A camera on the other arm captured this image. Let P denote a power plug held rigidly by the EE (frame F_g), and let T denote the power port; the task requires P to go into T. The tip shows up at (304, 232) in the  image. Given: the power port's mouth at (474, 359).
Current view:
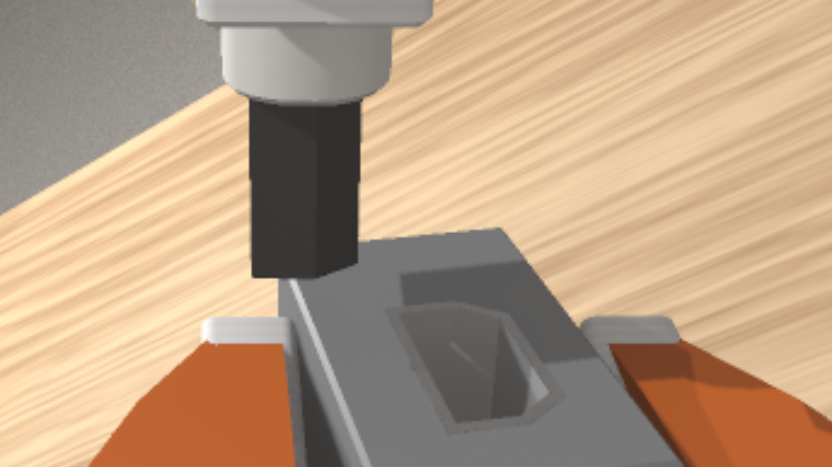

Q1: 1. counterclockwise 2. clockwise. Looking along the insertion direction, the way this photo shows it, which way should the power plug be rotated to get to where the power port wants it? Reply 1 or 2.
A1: 1
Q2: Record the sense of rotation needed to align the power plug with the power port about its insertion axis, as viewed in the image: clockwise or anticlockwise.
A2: anticlockwise
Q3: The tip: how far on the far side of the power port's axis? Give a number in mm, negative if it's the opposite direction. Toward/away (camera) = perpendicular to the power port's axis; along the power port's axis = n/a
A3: 1
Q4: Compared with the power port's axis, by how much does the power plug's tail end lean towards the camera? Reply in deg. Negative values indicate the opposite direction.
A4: 0
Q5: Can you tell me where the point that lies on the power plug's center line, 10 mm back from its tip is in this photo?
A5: (305, 107)
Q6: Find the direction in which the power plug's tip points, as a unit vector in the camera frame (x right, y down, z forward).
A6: [0.03, 0.90, 0.43]
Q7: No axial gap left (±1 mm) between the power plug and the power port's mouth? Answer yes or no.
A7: no
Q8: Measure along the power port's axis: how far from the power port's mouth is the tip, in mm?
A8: 9 mm
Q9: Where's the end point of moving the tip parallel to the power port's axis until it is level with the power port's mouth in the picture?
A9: (304, 336)
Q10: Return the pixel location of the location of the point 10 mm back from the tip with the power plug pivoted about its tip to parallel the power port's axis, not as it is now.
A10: (305, 107)
